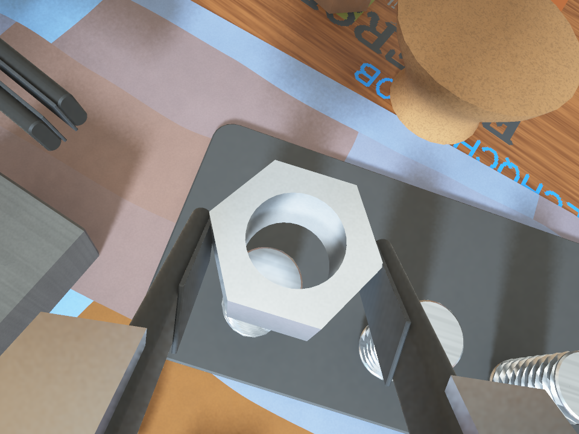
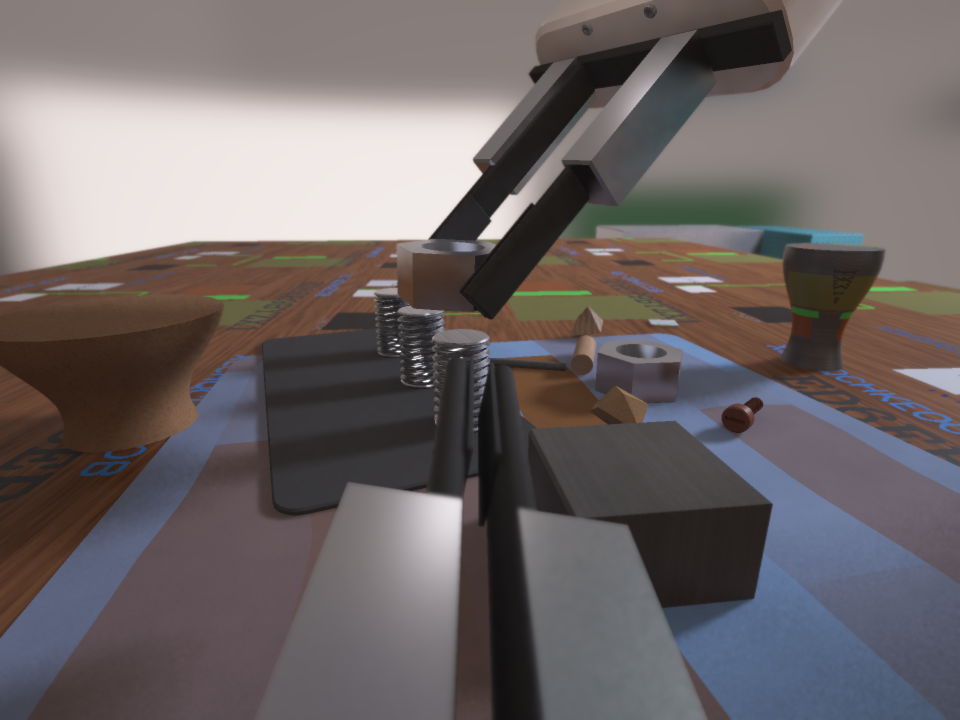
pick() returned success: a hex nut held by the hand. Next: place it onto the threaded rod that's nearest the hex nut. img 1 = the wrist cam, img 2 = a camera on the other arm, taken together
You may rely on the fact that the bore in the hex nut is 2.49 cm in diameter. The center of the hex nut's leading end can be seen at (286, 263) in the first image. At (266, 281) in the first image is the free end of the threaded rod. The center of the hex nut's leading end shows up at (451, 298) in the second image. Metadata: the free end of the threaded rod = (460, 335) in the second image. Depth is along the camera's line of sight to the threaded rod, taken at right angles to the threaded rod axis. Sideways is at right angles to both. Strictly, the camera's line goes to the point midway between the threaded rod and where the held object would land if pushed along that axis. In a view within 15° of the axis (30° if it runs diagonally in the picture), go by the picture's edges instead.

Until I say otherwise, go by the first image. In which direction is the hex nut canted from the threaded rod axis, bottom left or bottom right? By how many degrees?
Right, 3°
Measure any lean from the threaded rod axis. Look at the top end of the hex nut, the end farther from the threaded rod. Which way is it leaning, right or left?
Left
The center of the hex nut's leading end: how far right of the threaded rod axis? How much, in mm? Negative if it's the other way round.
+2.1
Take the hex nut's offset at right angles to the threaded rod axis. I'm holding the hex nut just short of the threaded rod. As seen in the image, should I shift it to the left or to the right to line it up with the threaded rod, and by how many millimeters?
To the left, 2.1 mm
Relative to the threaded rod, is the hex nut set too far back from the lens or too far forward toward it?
Too far back from the lens, 3.2 mm.
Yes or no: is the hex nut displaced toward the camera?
No
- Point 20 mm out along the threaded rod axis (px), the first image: (277, 263)
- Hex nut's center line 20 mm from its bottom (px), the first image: (296, 239)
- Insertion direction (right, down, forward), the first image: [-0.19, 0.37, 0.91]
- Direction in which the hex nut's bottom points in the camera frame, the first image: [-0.13, 0.38, 0.92]
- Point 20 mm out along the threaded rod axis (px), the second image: (460, 286)
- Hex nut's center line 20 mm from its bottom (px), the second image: (452, 247)
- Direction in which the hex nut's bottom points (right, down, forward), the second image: [-0.03, 0.94, 0.34]
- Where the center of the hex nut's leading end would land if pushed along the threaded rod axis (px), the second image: (452, 334)
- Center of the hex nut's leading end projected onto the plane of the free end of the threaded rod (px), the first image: (277, 276)
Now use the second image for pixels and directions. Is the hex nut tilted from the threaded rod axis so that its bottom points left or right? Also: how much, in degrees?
Left, 2°
